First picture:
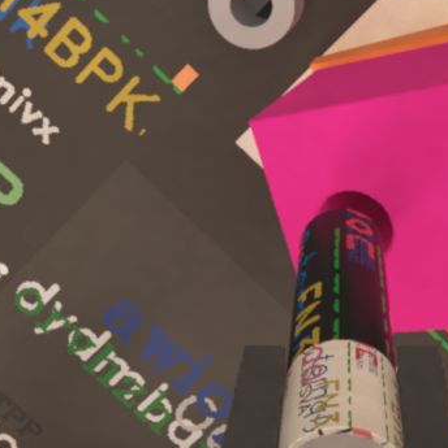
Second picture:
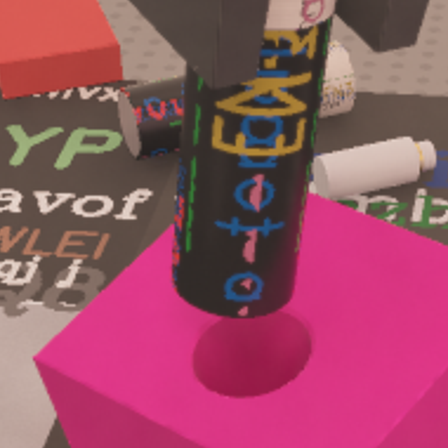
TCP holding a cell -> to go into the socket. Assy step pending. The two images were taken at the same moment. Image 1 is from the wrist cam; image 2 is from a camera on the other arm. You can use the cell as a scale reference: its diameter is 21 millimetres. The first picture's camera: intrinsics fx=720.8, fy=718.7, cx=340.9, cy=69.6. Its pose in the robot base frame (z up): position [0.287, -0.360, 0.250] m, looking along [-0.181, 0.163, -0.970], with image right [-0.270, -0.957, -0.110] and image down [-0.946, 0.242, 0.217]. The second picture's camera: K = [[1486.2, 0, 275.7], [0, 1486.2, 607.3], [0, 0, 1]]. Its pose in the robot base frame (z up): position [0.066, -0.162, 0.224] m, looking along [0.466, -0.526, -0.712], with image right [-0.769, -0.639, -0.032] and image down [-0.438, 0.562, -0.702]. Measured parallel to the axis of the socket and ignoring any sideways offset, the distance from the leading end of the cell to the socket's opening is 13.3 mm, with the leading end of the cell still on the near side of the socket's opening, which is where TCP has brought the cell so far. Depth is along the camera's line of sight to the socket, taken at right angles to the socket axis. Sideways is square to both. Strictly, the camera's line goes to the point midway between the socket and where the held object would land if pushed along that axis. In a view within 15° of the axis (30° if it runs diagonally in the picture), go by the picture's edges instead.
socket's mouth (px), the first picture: x=353, y=228
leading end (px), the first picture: x=341, y=245
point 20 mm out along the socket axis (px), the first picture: x=329, y=266
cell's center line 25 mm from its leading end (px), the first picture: x=341, y=306
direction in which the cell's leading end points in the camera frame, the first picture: [0.00, -0.31, 0.95]
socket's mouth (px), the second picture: x=250, y=348
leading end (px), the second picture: x=232, y=283
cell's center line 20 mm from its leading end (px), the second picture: x=243, y=177
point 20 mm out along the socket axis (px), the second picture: x=228, y=263
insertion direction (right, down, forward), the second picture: [0.17, 0.56, 0.81]
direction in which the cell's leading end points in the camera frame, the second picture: [-0.11, 0.69, 0.72]
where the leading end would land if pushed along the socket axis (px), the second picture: x=247, y=339
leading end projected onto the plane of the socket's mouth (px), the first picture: x=357, y=221

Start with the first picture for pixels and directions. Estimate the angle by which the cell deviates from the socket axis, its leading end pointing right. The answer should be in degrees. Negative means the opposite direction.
-17

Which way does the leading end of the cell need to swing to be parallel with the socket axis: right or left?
right

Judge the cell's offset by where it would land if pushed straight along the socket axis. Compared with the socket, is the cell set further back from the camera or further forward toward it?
Further forward

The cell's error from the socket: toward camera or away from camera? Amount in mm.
Toward camera, 2.5 mm.

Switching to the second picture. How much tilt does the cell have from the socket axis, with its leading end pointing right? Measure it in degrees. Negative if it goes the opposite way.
-17

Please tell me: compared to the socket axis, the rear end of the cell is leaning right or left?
right
